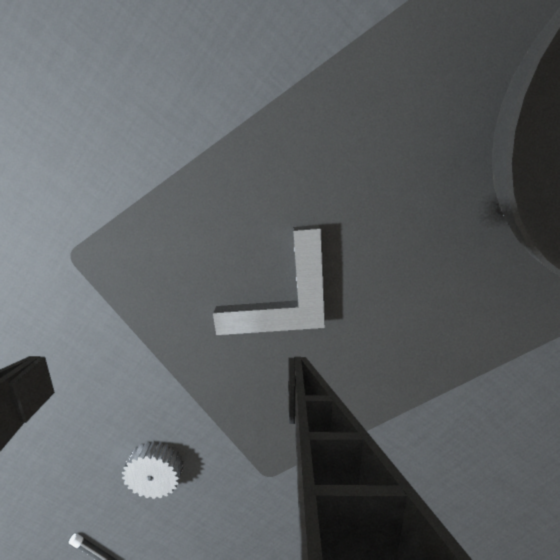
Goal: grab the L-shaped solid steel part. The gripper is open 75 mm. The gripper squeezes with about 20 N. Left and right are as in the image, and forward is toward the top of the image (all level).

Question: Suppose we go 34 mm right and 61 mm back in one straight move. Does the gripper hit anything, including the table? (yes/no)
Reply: no
